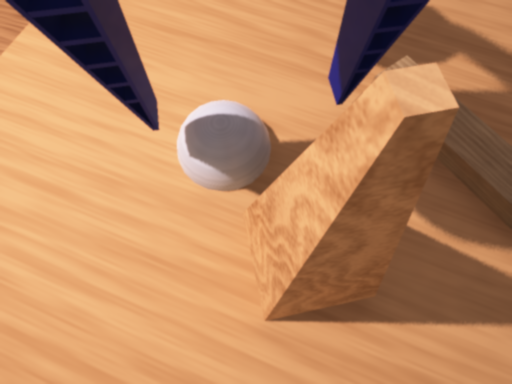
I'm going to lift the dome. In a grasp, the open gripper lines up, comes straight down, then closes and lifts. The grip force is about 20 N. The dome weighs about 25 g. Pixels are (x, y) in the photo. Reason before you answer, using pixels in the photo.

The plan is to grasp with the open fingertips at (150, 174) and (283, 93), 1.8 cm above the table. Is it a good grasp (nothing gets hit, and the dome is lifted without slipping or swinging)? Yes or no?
Way in: clear.
The fingers overlap it by 0.9 cm from their tips.
They meet a corner or a slope.
That's too steep for friction to hold.
Answer: No
